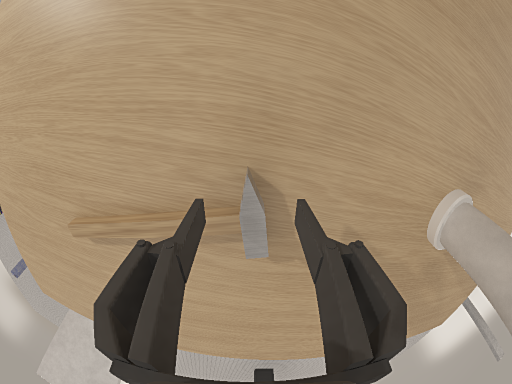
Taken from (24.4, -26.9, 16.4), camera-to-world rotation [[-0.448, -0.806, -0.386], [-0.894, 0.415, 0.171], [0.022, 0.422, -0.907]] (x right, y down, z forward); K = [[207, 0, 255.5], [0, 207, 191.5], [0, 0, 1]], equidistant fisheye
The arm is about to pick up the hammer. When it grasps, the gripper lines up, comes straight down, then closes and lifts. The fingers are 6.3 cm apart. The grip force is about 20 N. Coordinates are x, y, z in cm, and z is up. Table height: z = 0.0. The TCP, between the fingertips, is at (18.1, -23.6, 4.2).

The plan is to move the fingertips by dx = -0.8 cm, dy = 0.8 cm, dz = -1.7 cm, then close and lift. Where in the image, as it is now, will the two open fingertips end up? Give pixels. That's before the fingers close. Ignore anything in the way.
(205, 211) and (285, 212)

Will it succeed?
No.

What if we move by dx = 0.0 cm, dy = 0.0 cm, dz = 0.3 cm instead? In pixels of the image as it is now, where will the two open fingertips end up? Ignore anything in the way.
(203, 213) and (296, 214)

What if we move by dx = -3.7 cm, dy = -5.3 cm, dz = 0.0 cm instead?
(296, 221) and (371, 219)
